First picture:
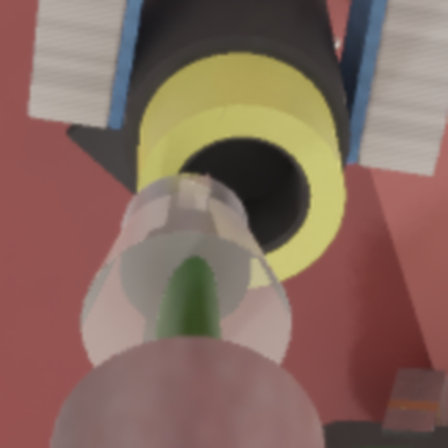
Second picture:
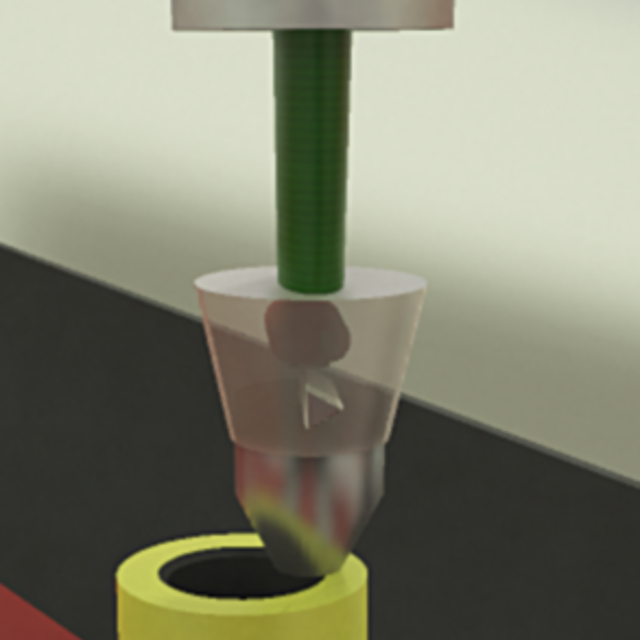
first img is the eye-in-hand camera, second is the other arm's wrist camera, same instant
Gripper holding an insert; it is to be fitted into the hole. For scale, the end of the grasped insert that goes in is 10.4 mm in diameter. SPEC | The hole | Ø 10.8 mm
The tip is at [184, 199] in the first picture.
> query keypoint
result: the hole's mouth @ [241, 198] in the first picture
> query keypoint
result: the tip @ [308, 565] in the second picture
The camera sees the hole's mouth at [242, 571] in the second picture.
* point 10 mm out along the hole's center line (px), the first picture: [245, 257]
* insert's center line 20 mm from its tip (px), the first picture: [186, 321]
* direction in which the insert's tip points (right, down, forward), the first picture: [-0.02, -0.40, 0.92]
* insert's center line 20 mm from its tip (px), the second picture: [310, 288]
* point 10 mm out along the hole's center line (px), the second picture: [241, 435]
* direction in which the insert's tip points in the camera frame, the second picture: [0.00, 0.97, 0.25]
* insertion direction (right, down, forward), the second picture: [0.01, 0.97, 0.23]
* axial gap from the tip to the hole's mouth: 0 mm
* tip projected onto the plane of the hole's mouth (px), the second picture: [308, 568]
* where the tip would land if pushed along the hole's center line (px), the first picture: [184, 198]
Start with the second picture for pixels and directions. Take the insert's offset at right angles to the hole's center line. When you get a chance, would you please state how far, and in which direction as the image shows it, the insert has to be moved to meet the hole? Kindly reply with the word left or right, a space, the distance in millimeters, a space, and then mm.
left 5 mm
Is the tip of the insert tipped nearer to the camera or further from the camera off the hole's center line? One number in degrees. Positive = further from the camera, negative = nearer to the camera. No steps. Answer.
1
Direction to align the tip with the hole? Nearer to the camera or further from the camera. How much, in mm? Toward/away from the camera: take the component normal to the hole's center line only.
1 mm nearer
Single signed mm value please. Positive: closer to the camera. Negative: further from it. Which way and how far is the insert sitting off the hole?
-1
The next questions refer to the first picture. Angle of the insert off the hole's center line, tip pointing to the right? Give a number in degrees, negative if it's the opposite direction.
0
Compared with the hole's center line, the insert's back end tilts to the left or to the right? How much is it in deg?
0°
